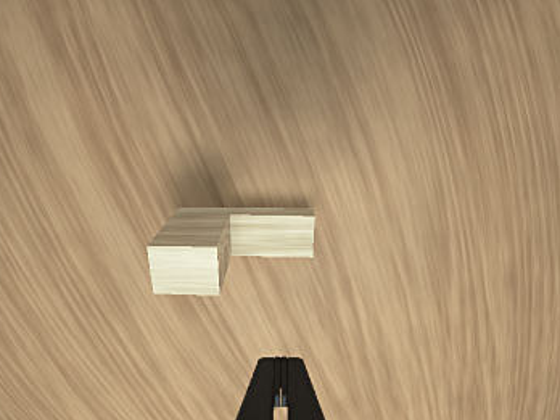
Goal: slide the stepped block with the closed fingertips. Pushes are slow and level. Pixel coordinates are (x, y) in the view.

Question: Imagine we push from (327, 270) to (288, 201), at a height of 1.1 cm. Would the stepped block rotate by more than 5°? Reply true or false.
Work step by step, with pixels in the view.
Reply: In the view, it goes mostly up.
The center of mass is at (217, 242). Projected to the push's height, it's at (221, 232).
The push's line passes right of the center of mass.
Pushing up, right of the center of mass, turns it counterclockwise.
Answer: true
